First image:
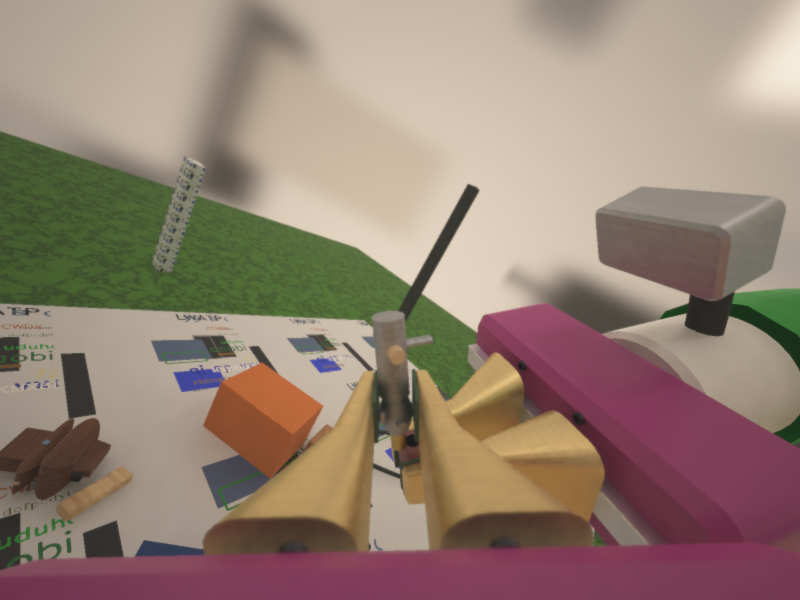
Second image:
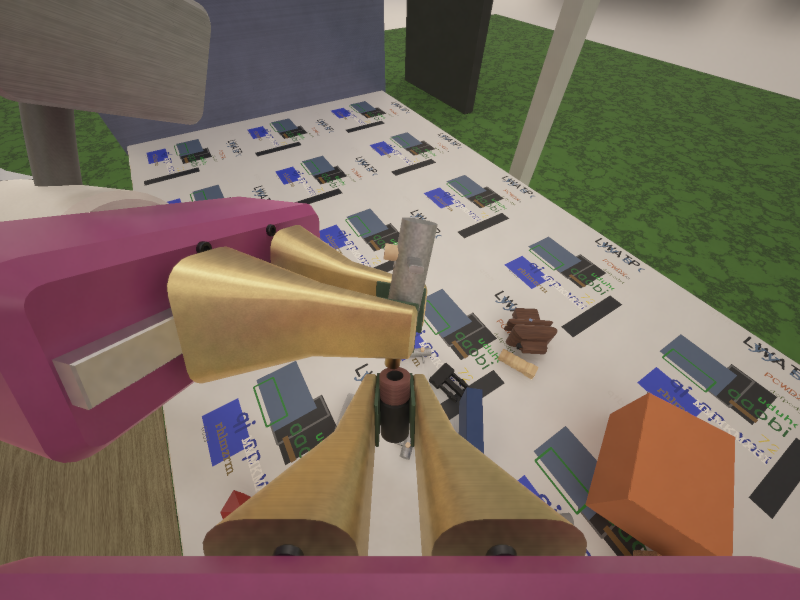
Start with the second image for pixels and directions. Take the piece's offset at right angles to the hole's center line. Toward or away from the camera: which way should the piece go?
Toward the camera
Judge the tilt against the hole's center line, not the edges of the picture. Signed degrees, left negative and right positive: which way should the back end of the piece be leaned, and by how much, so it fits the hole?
-10°
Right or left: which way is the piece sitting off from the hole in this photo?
left
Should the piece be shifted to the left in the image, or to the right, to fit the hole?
It should be shifted to the right.
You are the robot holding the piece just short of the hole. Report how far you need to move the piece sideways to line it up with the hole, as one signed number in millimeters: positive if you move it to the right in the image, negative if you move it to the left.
+1.1 mm
